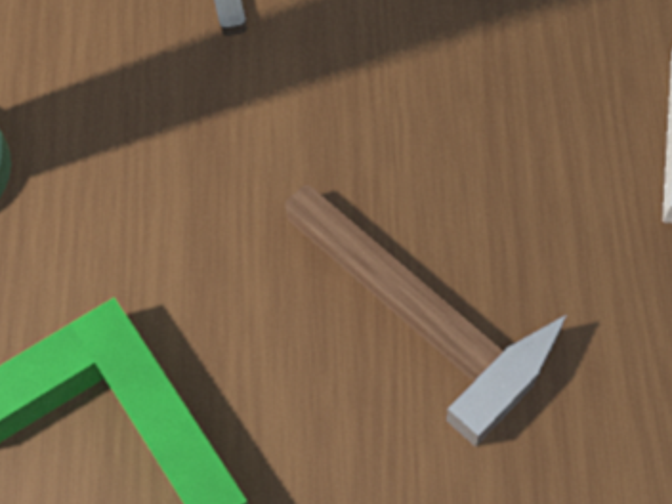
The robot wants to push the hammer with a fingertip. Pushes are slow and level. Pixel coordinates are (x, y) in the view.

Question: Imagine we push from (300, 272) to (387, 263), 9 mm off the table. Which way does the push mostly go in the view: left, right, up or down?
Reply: right

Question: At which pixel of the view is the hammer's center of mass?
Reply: (491, 373)

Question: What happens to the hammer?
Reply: It slides, and turns clockwise by about 15° (seen from above).
